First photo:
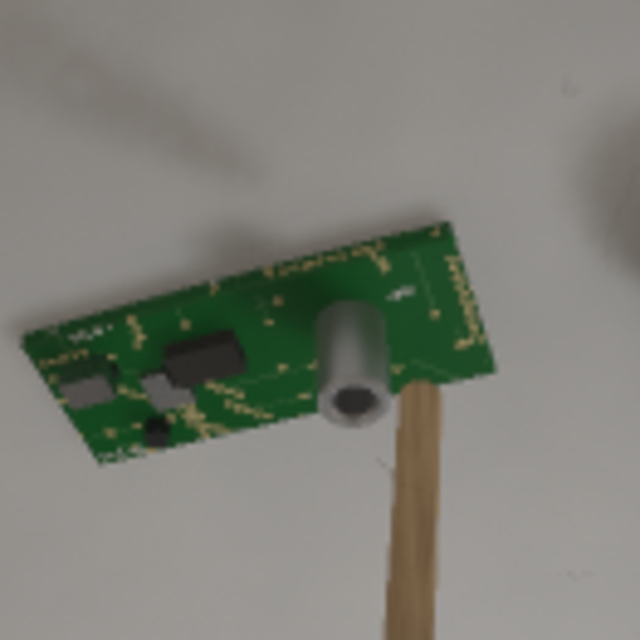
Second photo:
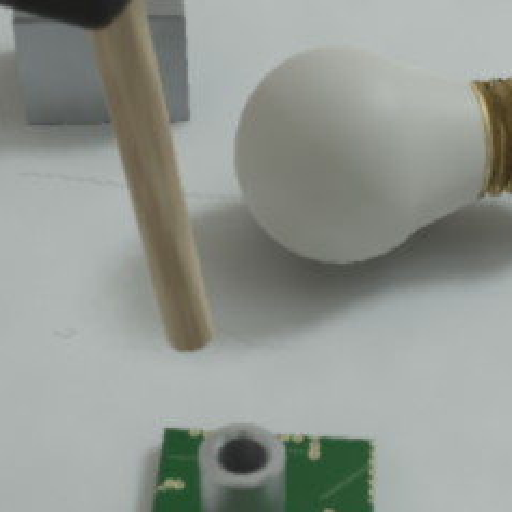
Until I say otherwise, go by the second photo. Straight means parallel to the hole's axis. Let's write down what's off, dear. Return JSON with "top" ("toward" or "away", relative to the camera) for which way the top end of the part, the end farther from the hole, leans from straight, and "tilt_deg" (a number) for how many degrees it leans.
{"top": "toward", "tilt_deg": 3}
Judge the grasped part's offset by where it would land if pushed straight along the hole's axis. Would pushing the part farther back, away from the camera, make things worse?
Yes
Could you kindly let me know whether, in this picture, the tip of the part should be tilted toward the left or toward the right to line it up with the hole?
The tip should be tilted toward the left.
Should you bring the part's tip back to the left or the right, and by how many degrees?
The left, 7°
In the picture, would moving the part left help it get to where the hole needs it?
No
